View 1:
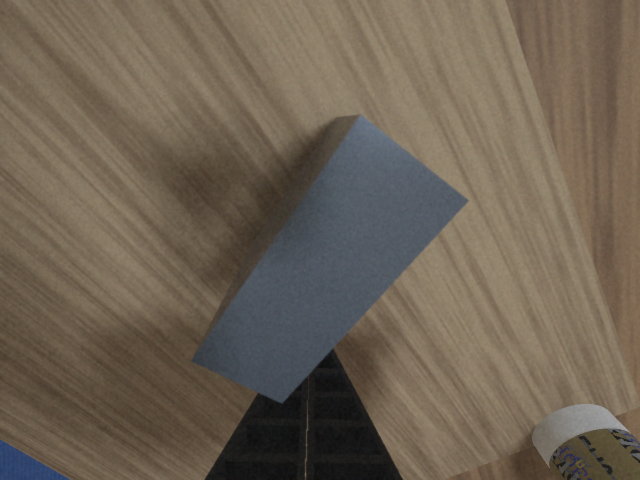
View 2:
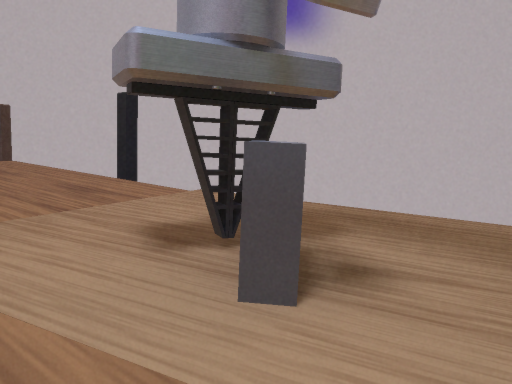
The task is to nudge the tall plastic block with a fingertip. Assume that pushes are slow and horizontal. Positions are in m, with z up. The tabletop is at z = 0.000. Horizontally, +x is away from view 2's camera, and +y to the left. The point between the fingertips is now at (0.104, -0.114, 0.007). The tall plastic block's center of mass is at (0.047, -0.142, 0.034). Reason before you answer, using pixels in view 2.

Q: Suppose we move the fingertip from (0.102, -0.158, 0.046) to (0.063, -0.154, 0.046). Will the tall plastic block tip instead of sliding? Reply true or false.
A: Center of mass: (275, 211)
Path: (296, 179) to (296, 186)
The push is 0.046 m up, and the edge of the base is 0.033 m past the center of mass.
Tipping takes table friction over about 0.7, and most tables have less.
Answer: false
